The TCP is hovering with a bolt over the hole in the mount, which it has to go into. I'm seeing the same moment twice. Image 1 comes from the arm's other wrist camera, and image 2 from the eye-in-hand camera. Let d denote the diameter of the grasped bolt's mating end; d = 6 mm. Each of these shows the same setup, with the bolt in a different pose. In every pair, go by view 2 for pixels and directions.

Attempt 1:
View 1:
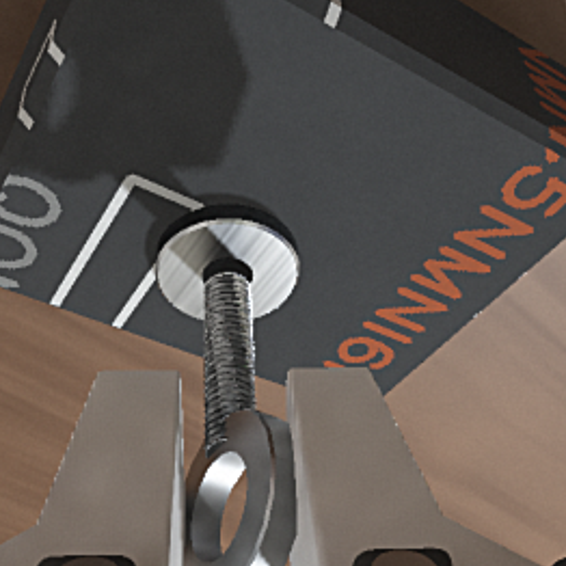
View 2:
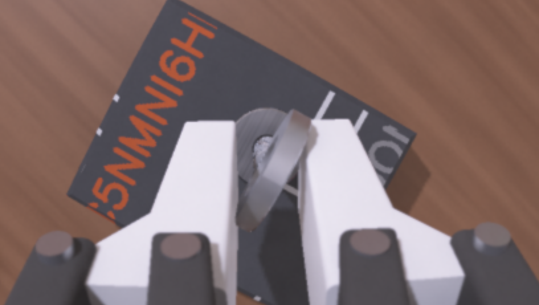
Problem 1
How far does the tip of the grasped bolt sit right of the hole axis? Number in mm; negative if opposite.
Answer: 0.1
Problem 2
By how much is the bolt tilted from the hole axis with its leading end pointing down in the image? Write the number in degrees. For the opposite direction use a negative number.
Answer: 0
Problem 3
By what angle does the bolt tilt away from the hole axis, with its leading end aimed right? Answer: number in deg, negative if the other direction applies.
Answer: 0
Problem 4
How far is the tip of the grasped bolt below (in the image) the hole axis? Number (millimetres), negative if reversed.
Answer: 0.0
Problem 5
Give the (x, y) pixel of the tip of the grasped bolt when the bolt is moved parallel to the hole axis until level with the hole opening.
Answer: [267, 148]

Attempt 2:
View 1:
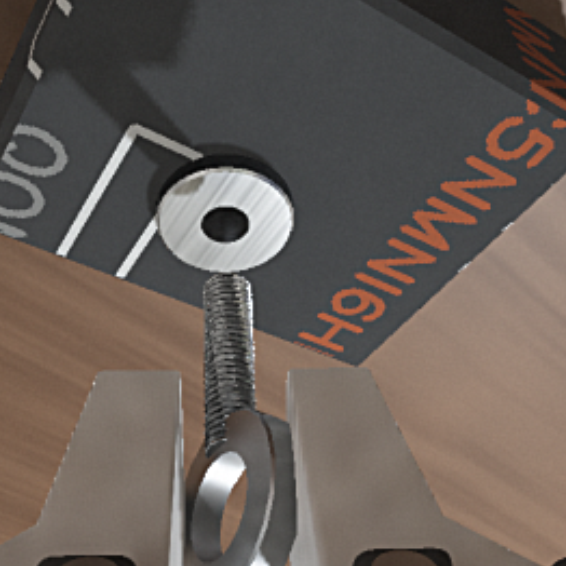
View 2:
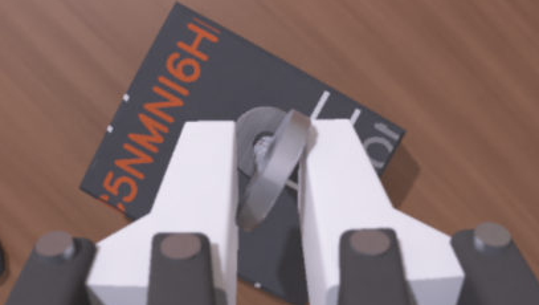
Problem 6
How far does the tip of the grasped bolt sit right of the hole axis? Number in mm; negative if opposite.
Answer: 0.0
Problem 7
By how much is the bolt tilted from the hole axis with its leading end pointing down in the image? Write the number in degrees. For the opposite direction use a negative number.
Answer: 0
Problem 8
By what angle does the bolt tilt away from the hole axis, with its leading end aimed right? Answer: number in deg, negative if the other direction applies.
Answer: 0
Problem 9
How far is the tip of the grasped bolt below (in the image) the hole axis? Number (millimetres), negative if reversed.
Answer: 0.0
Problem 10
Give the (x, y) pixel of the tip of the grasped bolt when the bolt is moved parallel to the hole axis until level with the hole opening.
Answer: [266, 144]
